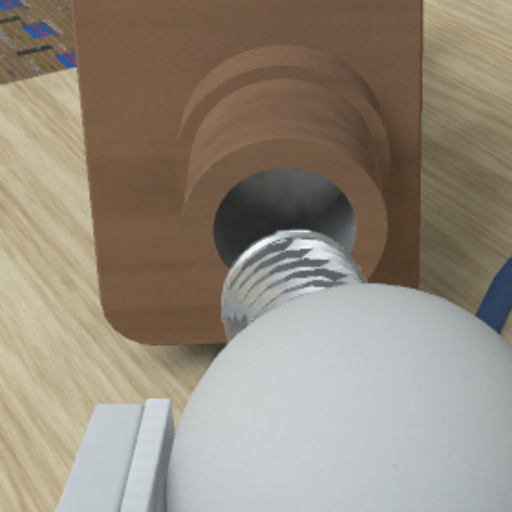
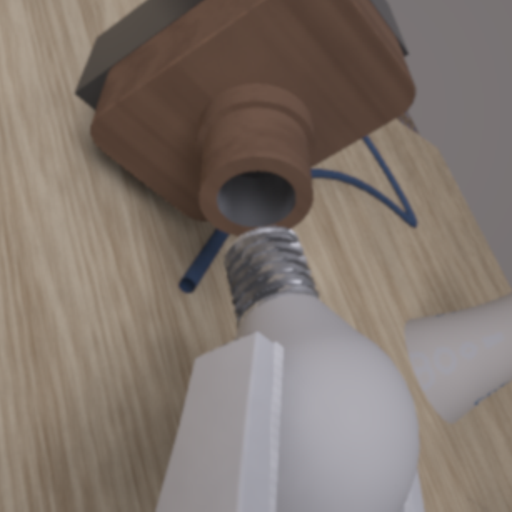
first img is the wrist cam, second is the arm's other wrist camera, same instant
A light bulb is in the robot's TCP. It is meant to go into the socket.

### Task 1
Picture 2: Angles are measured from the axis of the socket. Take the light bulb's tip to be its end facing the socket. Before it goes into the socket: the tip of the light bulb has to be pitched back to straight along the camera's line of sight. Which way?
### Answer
Away from the lens
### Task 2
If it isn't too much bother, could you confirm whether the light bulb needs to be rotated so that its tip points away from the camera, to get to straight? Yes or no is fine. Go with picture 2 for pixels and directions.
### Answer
Yes
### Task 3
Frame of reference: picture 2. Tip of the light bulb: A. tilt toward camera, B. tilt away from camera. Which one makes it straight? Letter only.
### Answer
B
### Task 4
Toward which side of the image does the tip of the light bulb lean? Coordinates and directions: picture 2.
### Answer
Left
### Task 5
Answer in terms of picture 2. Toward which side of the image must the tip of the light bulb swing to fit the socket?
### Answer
Right
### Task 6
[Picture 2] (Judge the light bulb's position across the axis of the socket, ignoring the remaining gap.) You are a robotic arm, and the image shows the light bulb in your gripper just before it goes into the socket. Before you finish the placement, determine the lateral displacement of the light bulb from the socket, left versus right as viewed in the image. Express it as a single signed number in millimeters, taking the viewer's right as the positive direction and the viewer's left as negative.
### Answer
+0.9 mm
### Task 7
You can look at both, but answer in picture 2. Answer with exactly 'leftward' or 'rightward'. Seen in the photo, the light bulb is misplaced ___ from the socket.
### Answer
rightward
